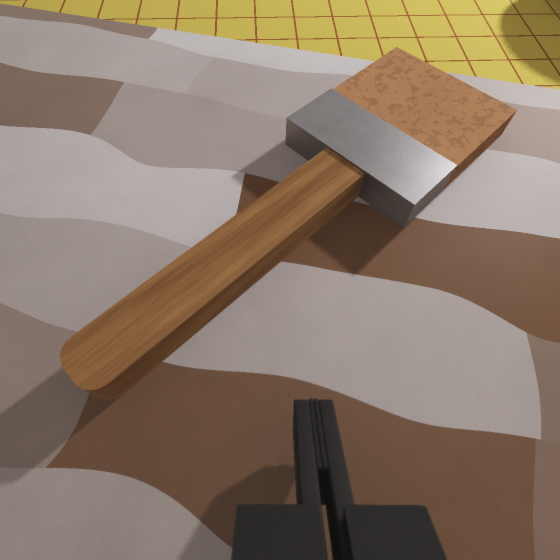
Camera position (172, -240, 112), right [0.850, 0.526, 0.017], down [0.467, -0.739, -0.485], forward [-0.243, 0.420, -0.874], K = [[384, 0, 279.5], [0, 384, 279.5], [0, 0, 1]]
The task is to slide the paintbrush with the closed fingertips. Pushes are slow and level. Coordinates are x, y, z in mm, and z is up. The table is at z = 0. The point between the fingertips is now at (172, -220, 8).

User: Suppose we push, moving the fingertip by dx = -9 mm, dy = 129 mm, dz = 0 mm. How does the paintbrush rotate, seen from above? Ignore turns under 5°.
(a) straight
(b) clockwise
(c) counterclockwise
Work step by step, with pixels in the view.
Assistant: The push goes from (312, 414) to (449, 119).
In the view, it goes mostly up.
The center of mass is at (348, 167). Projected to the push's height, it's at (349, 163).
The push's line passes right of the center of mass.
Pushing up, right of the center of mass, turns it counterclockwise.
Answer: c

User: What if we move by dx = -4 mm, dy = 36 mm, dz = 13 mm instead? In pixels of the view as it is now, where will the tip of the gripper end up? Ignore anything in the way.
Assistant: (371, 279)
